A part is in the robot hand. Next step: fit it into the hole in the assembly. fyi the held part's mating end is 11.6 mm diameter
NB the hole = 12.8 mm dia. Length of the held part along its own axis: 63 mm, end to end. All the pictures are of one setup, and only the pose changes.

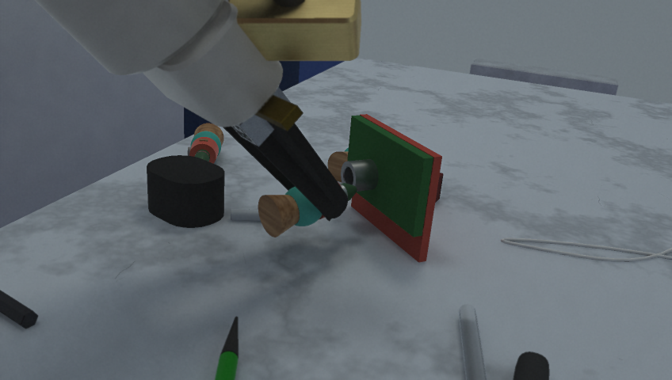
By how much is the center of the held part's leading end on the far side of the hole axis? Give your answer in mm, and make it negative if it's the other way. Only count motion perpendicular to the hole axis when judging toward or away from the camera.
-10
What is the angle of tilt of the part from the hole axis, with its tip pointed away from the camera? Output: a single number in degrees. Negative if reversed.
8
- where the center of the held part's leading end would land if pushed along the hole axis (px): (357, 188)

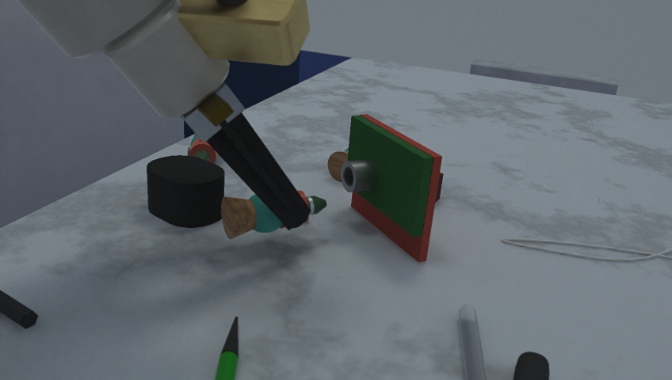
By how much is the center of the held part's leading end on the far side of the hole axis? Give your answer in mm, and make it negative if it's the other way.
-4
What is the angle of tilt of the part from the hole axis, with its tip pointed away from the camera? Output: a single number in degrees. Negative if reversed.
-1
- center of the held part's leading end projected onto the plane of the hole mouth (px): (353, 199)

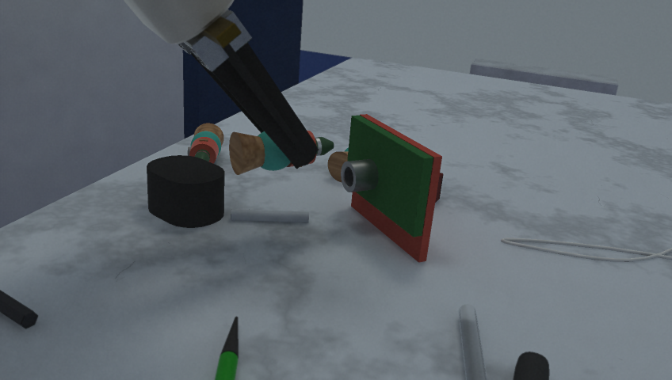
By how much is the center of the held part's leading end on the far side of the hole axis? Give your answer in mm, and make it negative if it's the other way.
-6
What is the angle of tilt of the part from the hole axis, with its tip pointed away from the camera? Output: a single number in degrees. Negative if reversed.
0
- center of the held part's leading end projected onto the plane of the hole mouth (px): (348, 143)

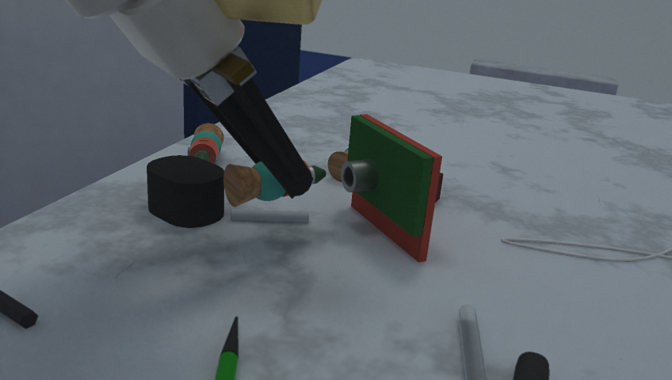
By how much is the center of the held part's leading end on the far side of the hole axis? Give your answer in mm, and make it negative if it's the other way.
1
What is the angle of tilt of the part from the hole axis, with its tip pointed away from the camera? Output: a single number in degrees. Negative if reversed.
5
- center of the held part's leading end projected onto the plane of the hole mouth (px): (346, 170)

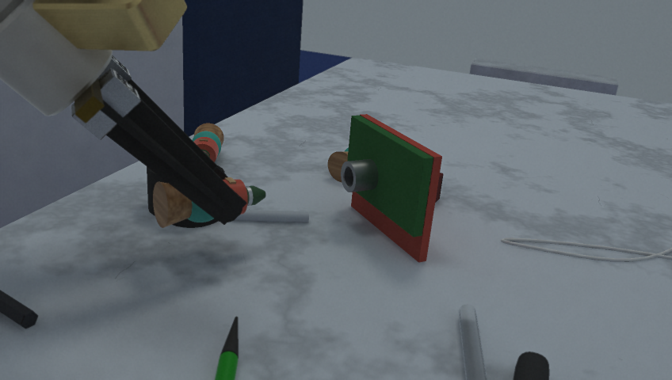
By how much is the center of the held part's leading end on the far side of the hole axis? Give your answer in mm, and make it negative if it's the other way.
-3
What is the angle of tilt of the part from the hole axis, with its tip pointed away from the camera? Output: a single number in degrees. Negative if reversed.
6
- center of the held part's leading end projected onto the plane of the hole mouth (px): (351, 183)

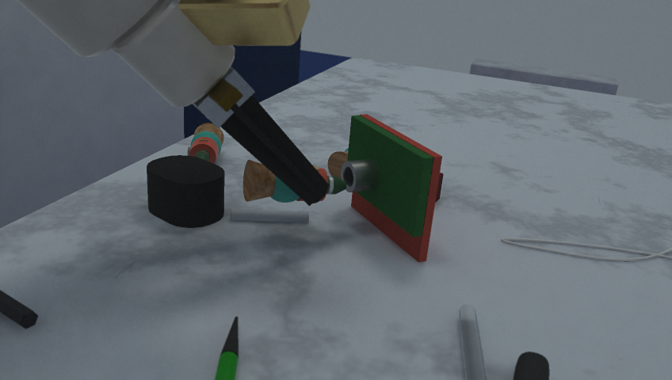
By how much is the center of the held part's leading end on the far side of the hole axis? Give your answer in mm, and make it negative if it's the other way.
-5
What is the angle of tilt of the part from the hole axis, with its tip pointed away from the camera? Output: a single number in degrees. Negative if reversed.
-5
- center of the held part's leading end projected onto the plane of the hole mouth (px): (352, 185)

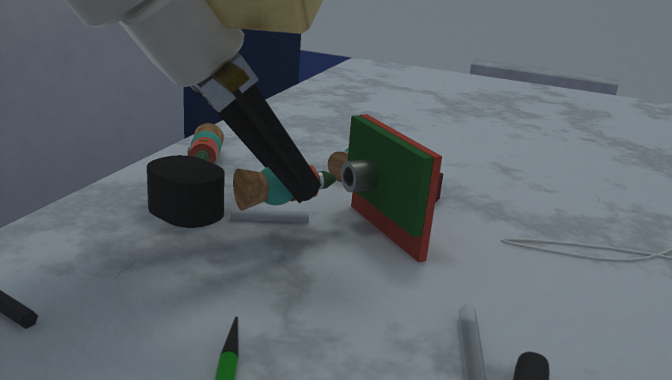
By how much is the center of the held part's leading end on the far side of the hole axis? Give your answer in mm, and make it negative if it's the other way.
0
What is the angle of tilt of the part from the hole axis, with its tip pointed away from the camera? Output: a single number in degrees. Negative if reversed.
0
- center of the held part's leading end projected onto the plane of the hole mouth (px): (348, 176)

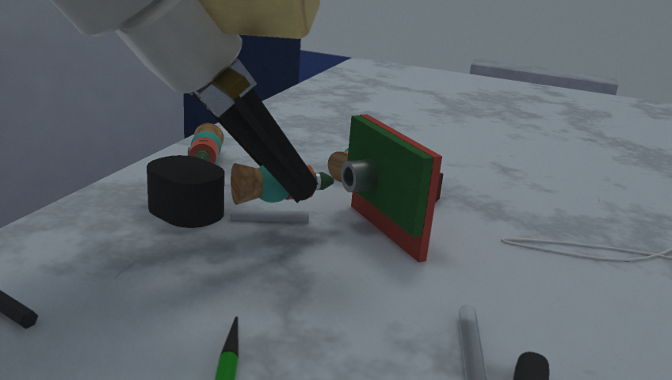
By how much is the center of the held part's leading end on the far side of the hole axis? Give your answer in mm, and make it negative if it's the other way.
2
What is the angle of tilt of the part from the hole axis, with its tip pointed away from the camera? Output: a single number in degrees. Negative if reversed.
-4
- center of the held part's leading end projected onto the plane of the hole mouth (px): (347, 178)
